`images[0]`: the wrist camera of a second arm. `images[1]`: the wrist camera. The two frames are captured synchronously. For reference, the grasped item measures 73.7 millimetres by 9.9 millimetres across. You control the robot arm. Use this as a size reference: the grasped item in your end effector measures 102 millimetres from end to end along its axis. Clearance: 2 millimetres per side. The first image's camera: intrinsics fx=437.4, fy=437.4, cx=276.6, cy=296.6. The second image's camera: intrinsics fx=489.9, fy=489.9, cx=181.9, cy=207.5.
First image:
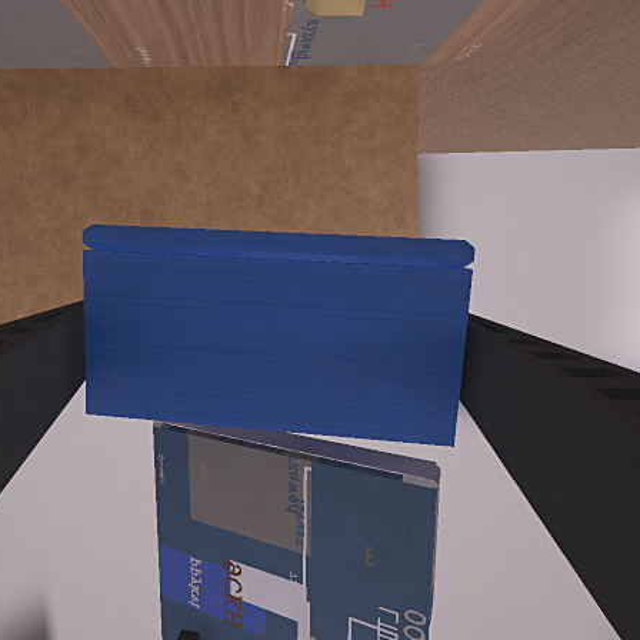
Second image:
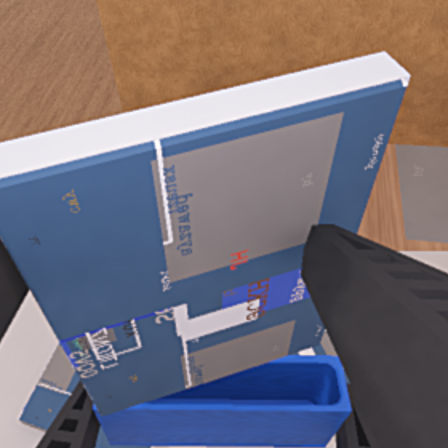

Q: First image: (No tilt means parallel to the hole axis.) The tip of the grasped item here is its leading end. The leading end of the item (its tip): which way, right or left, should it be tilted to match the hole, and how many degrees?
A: Right, 2°
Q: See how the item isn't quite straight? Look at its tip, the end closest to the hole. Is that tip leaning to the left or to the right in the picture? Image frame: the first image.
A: Left
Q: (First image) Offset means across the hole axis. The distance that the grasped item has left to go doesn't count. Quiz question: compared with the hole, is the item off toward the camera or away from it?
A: Away from it
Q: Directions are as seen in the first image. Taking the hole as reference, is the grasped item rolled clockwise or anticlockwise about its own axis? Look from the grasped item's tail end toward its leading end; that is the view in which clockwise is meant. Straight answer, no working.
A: Anticlockwise
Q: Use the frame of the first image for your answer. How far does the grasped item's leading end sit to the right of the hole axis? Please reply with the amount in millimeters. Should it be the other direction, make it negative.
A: 3.8
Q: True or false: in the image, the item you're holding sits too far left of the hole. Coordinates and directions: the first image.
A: False
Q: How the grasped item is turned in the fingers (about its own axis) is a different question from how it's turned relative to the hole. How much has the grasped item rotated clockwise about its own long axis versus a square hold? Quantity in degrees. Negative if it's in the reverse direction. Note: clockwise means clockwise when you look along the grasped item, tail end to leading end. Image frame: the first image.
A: -18
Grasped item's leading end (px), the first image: [281, 439]
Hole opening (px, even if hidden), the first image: [267, 413]
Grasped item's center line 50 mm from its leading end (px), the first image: [281, 618]
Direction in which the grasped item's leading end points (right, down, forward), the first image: [0.00, -0.99, -0.14]
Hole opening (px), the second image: [220, 381]
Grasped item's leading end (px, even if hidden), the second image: [209, 366]
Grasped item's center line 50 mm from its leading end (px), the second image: [205, 283]
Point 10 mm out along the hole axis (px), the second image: [221, 369]
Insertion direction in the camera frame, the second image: [0.02, 0.65, 0.76]
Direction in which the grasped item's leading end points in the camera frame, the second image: [0.06, 0.65, 0.75]
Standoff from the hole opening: 7.2 mm
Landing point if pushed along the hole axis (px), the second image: [209, 375]
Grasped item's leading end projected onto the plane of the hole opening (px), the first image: [283, 411]
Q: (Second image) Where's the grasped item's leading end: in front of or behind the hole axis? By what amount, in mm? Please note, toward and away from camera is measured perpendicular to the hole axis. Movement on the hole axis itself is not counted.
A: Behind, 1.5 mm
